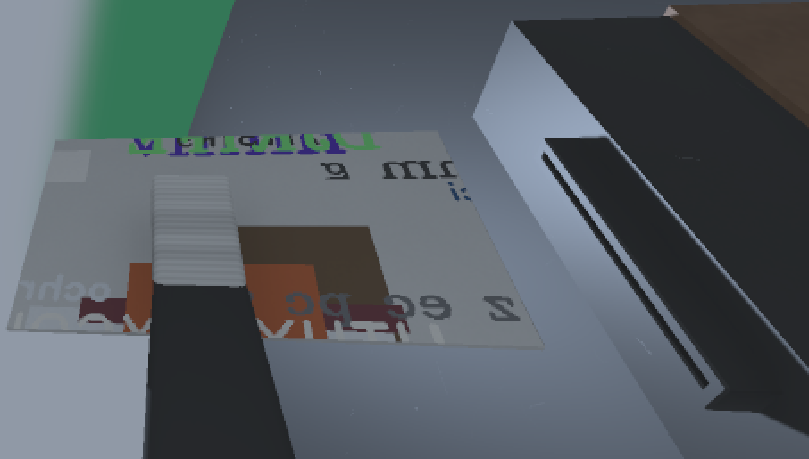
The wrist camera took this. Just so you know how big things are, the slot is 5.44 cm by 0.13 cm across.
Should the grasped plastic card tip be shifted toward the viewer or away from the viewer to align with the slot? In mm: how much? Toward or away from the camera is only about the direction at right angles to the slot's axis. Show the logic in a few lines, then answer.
Tip at (481, 221), slot at (610, 250)
Gap along the axis ≈ 25.0 mm
Pushed straight in, it lands at (630, 223)
Its miss has a component of 22.8 px toward the viewer
Scale that way ≈ 3.9 px/mm
Offset = 22.8 / 3.9 = 5.8 mm
=> away, 5.8 mm
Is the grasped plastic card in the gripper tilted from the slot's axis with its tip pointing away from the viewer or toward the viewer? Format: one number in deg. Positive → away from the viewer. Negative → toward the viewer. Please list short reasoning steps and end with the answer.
If it were straight, the grasped plastic card would be seen about 65° from end-on
It's seen about 68° from end-on
Its rear end leans 68 - 65 = 3° away from the viewer, so its tip points toward the viewer
=> -3
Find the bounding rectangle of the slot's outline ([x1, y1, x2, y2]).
[544, 156, 702, 380]
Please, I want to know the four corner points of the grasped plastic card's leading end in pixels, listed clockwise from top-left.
(440, 135), (542, 339), (540, 342), (439, 138)
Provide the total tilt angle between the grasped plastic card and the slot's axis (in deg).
4°
